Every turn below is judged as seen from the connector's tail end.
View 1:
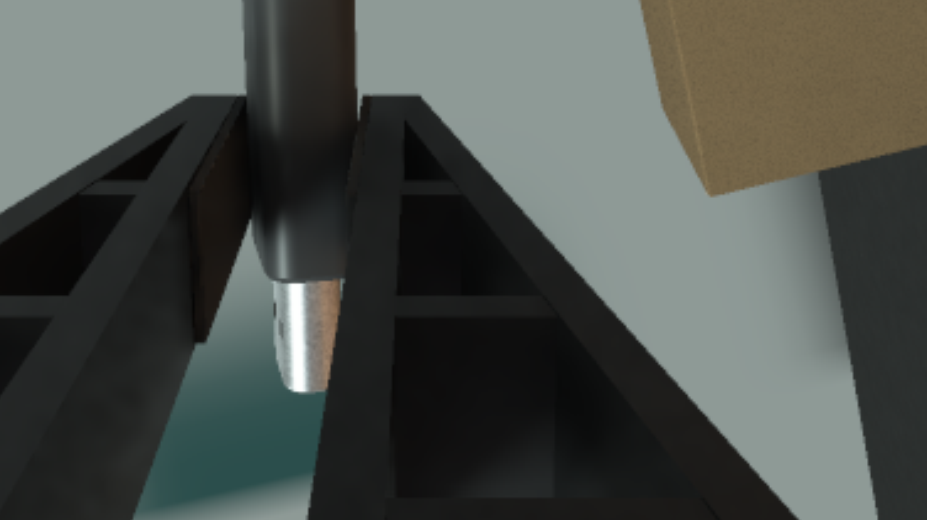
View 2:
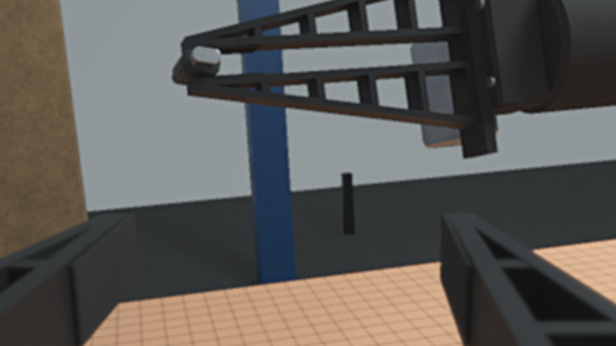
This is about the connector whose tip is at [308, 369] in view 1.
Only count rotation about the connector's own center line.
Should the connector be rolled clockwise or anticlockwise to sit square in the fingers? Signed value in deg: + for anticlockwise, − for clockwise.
-13
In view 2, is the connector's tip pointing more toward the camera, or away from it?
Toward
